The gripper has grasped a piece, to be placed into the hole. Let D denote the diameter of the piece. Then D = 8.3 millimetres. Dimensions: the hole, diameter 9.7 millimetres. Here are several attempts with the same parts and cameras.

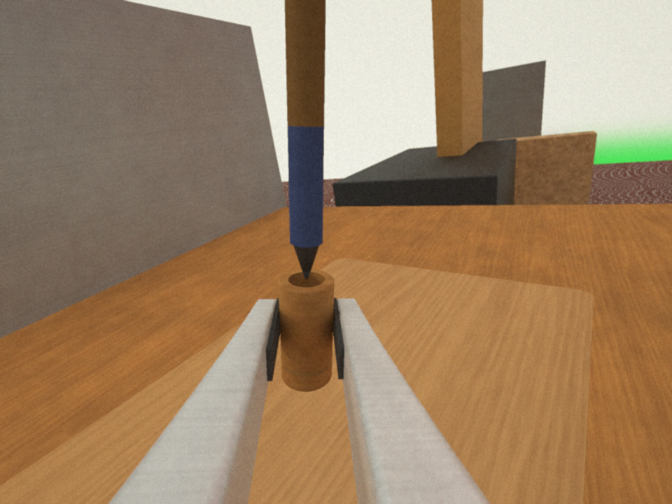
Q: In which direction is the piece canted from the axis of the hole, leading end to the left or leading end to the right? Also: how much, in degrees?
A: 0°
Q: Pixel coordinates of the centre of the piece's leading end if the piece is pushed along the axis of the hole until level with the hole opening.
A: [306, 279]
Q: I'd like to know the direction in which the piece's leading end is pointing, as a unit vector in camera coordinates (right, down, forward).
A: [-0.03, 0.94, 0.35]

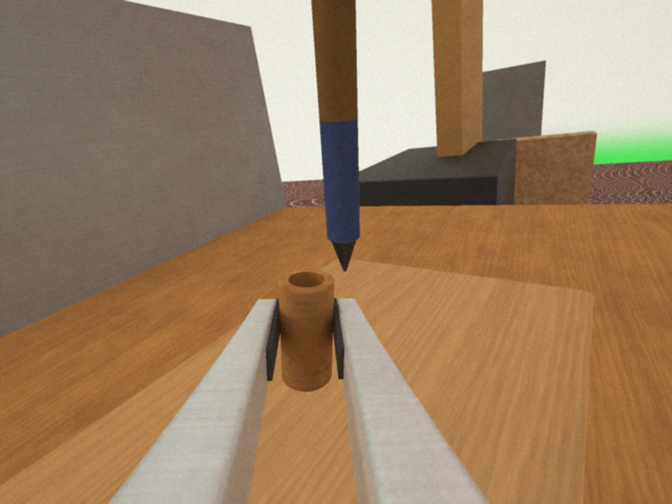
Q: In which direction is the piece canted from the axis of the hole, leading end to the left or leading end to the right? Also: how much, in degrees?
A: Right, 4°
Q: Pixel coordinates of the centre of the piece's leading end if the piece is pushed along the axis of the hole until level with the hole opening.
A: [344, 278]
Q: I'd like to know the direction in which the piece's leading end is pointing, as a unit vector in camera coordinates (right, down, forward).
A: [0.05, 0.88, 0.47]

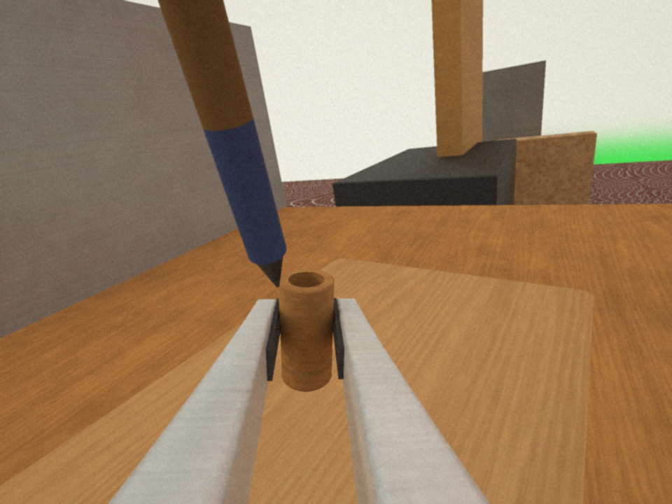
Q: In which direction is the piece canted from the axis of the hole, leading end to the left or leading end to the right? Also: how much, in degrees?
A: Right, 10°
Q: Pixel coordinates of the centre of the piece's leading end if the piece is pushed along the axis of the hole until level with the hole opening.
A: [278, 298]
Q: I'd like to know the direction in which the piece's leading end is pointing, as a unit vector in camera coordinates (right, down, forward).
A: [0.11, 0.77, 0.62]

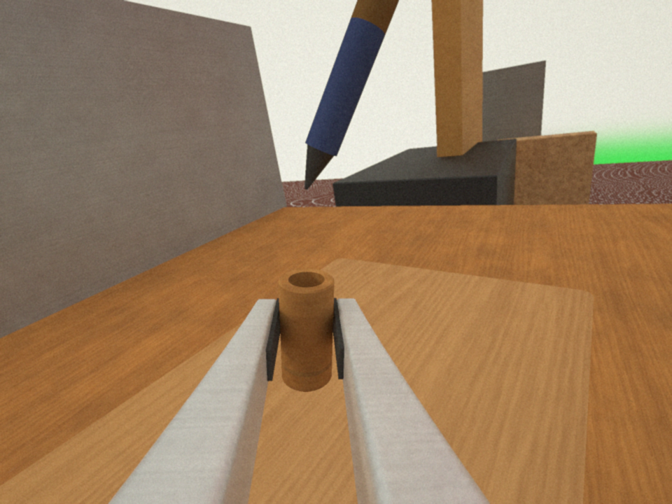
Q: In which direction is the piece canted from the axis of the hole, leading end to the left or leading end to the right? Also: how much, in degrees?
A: Left, 21°
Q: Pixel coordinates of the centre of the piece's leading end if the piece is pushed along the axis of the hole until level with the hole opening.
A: [306, 273]
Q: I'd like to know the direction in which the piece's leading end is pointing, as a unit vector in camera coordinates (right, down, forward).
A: [-0.38, 0.88, 0.29]

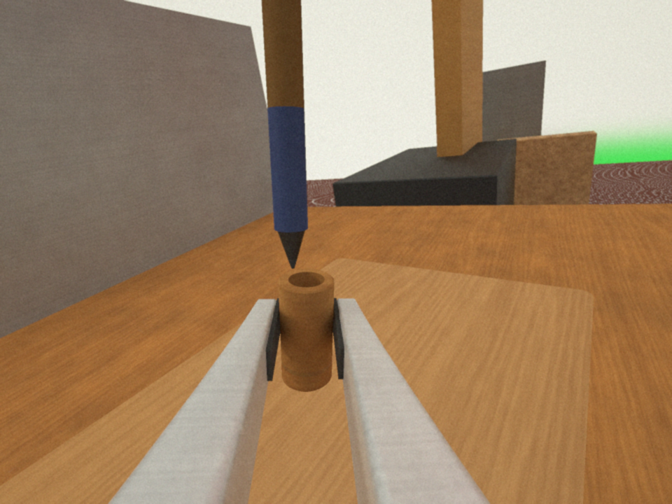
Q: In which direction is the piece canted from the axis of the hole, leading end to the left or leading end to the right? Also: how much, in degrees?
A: Right, 1°
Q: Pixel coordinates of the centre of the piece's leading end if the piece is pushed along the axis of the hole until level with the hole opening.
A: [293, 282]
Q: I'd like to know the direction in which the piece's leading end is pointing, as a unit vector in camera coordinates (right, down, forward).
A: [0.01, 0.96, 0.27]

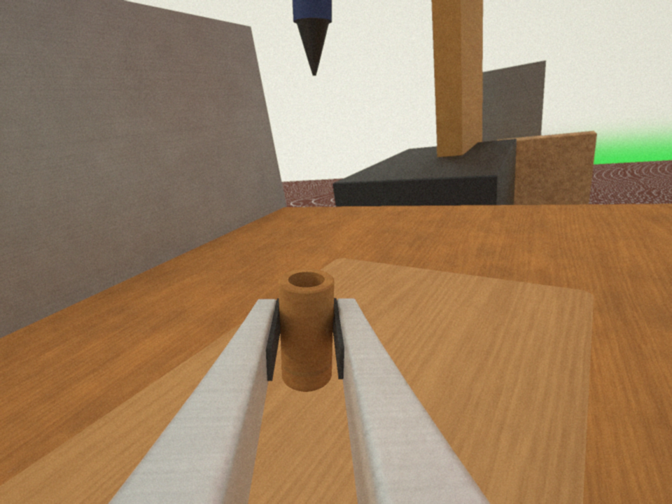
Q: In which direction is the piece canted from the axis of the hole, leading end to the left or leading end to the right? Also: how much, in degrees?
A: Right, 2°
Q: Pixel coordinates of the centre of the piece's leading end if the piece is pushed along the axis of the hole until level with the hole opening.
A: [313, 273]
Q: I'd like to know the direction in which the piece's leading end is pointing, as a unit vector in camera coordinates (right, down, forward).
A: [0.01, 0.91, 0.41]

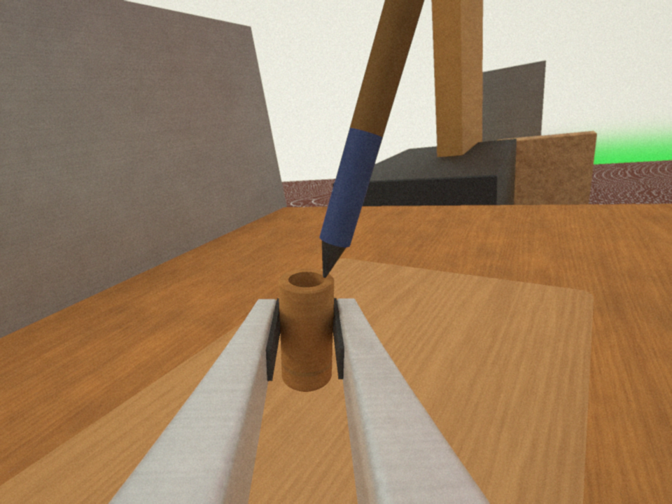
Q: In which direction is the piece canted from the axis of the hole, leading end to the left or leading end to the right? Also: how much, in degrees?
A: Left, 14°
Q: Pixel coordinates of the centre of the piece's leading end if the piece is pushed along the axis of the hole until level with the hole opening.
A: [324, 278]
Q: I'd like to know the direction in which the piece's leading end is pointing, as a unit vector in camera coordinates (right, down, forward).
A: [-0.27, 0.93, 0.26]

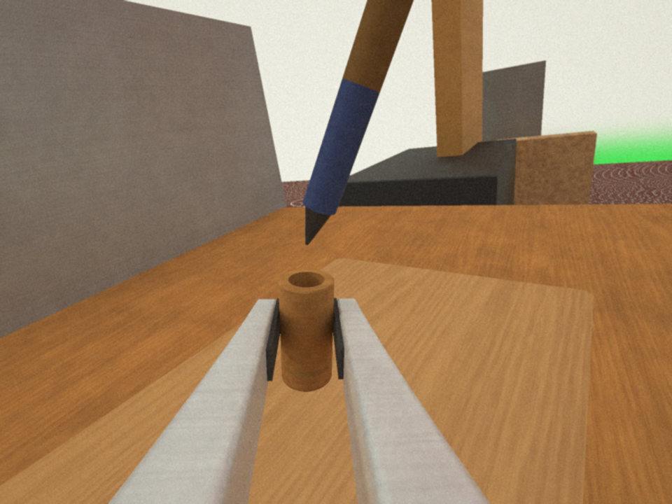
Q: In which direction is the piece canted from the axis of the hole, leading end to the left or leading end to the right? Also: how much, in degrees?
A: Left, 17°
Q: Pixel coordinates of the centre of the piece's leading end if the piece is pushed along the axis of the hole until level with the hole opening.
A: [306, 281]
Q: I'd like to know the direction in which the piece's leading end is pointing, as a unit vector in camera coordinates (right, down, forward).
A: [-0.33, 0.85, 0.40]
